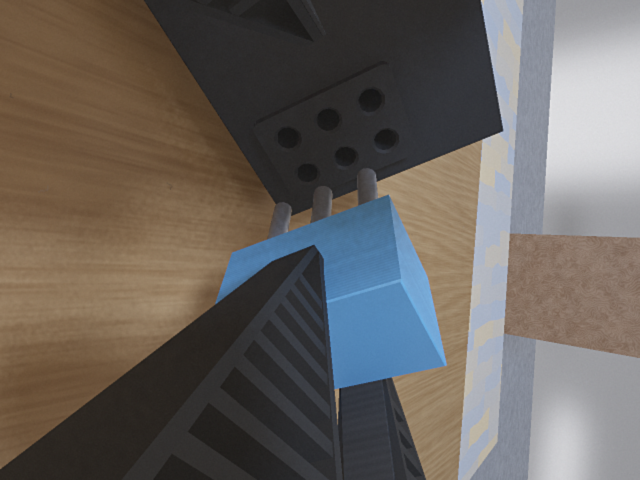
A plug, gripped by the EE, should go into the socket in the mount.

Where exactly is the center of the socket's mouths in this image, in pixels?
(337, 140)

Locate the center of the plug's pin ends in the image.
(333, 210)

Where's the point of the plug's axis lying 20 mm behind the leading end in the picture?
(330, 262)

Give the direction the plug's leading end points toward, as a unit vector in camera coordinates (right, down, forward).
[0.05, -0.65, 0.76]

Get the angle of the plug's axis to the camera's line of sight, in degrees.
36

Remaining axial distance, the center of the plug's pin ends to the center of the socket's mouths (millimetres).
15 mm

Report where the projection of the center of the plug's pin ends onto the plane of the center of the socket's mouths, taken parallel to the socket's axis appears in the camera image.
(330, 182)

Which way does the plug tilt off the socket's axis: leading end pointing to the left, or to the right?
Right

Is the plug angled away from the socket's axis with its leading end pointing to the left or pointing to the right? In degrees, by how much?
5° right

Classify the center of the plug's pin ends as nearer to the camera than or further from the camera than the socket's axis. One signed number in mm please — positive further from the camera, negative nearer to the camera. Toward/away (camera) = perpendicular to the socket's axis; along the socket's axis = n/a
13

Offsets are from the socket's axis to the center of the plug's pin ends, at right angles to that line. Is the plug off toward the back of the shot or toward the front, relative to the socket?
Toward the back

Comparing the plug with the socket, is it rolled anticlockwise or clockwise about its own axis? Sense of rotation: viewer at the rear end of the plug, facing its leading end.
Anticlockwise

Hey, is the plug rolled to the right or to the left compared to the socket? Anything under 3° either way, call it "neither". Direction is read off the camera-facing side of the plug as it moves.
neither

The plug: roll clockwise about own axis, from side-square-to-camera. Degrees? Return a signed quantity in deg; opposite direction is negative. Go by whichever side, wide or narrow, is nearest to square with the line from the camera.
-28

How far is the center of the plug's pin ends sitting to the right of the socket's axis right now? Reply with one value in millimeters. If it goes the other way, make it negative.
-3

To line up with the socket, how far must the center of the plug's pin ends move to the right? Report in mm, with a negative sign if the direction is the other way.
3

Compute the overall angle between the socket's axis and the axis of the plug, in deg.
5
